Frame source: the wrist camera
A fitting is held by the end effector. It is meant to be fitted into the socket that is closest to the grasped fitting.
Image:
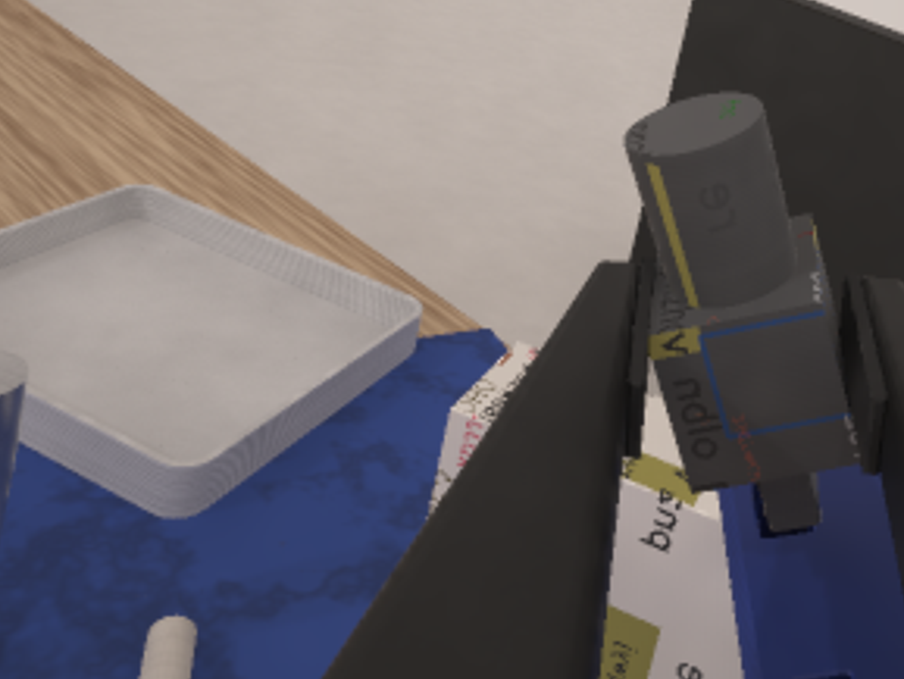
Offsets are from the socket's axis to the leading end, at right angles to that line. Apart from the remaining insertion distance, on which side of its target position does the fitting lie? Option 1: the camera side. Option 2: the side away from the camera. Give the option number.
1
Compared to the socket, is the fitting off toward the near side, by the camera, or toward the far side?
Toward the near side, 6.9 mm.
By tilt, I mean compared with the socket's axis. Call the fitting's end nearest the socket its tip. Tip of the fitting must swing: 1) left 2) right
1
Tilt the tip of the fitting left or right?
Left
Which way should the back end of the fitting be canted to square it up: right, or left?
It should be canted right.
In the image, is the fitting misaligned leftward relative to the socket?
No
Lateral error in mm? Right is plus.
1.7 mm
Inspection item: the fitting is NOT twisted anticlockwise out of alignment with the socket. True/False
True
